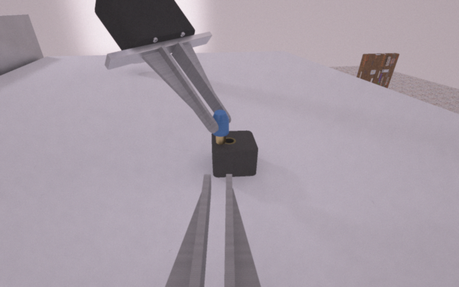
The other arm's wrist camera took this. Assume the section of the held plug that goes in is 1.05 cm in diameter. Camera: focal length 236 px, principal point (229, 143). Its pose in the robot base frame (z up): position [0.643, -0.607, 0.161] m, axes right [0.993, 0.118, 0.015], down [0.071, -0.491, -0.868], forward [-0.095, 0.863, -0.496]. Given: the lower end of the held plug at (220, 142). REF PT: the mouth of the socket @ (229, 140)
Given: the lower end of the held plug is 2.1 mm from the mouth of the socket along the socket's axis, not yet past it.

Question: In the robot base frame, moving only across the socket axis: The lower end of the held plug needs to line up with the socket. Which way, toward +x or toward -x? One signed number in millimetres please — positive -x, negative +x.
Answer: -8

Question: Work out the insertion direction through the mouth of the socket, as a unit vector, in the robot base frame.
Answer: [0.00, 0.00, -1.00]

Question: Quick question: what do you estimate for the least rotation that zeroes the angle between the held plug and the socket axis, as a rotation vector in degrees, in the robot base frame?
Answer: [-7, 0, 0]

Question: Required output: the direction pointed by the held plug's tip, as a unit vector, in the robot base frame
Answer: [0.00, 0.13, -0.99]

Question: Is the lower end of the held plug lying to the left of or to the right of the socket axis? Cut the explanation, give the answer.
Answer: Left

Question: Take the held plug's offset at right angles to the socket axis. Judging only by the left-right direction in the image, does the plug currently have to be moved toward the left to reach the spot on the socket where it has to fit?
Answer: No

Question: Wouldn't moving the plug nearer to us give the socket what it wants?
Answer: No

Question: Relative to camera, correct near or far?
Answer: Far

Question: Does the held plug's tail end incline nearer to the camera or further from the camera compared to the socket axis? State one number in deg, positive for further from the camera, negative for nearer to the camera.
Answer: -7

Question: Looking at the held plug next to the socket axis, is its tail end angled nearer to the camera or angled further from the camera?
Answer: Nearer

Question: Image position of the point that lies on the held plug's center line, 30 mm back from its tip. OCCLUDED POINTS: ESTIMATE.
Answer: (220, 118)

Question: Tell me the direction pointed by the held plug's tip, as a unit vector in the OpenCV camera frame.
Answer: [0.00, 0.80, 0.60]

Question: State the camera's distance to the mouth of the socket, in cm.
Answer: 26.3 cm

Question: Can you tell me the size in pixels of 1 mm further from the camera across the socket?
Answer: 0.4

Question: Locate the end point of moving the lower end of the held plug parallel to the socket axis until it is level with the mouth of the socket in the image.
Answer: (220, 144)
